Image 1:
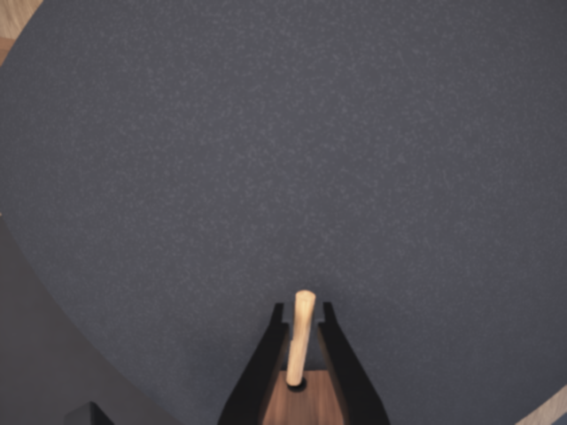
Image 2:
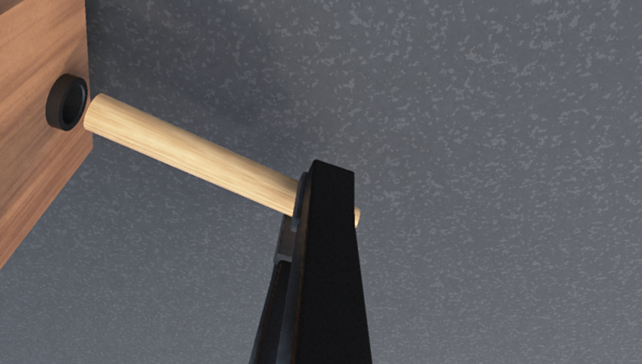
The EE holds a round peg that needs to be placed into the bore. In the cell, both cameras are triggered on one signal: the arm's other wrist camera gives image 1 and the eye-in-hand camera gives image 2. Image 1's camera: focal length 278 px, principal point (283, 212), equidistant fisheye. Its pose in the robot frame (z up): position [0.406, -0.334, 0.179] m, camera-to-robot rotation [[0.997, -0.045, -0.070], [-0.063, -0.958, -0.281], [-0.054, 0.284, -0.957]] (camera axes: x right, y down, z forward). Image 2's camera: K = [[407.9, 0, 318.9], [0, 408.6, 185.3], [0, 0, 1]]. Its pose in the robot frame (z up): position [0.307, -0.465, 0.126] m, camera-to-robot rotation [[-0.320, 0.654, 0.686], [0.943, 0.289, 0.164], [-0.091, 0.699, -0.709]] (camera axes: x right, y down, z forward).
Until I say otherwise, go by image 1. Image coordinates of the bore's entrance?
(296, 382)

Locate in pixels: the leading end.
(293, 379)

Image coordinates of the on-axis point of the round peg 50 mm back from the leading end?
(300, 337)

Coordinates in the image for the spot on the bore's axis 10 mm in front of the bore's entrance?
(296, 375)

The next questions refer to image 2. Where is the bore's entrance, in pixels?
(73, 104)

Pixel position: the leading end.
(94, 111)

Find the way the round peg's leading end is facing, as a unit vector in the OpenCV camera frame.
[-0.89, -0.40, -0.22]

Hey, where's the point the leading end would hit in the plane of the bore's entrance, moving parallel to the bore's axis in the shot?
(68, 102)

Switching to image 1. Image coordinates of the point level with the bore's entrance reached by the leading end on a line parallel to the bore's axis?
(293, 385)

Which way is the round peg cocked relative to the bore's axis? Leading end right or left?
left

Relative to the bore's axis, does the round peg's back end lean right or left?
right

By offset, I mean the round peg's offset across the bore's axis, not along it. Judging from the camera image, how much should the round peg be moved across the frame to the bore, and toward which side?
2.6 mm toward the right

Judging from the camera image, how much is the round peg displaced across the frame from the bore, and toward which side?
2.6 mm toward the left

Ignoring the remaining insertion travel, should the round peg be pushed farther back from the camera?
Yes.

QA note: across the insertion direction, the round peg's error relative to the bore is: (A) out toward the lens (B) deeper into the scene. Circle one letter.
A

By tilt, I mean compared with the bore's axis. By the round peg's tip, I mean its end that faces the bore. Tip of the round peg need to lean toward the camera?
Yes

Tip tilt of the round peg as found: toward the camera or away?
As found, the tip is tilted 3° away from the camera.

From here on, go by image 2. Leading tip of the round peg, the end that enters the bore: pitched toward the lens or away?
Toward the lens

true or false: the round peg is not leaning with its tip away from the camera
true
